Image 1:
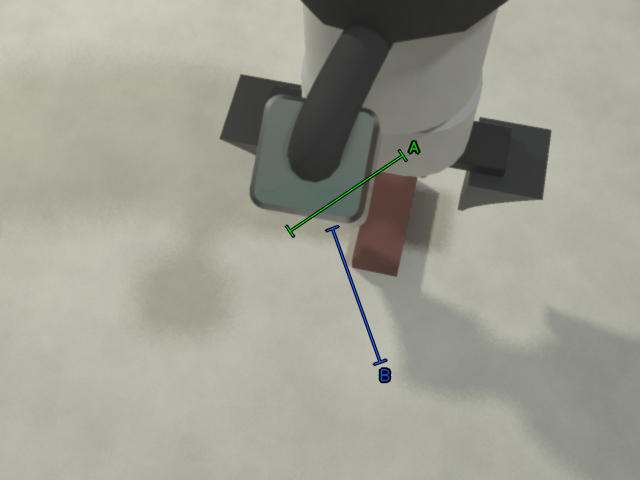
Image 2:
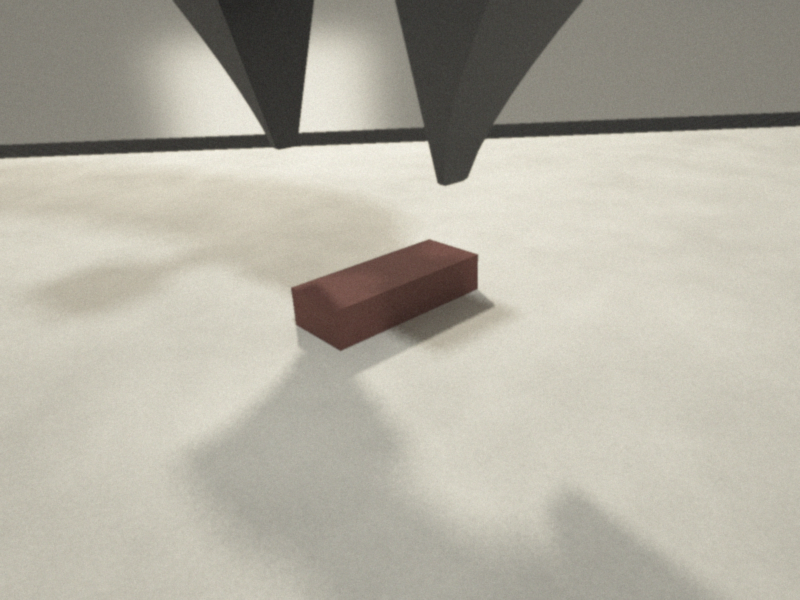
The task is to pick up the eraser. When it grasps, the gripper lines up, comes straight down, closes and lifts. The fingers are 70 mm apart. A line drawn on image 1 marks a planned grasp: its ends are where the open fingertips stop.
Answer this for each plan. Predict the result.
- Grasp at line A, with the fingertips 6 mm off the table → A finger catches its edge, and pushes it aside.
